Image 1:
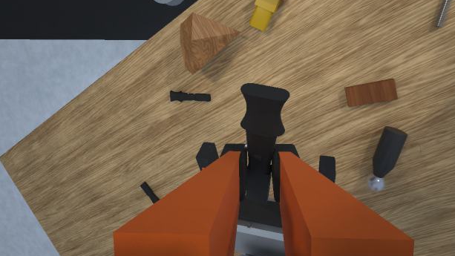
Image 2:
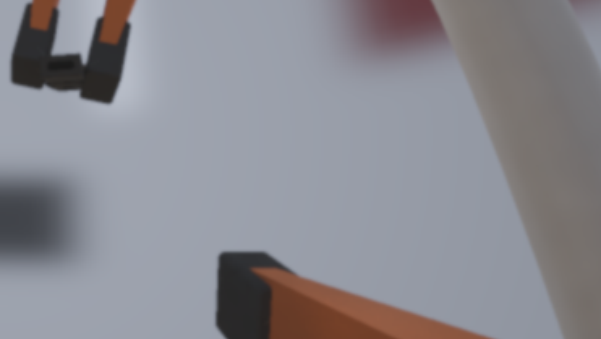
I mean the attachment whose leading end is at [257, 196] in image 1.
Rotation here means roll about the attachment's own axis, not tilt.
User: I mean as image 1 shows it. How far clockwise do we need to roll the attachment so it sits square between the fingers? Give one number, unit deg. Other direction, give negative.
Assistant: -15
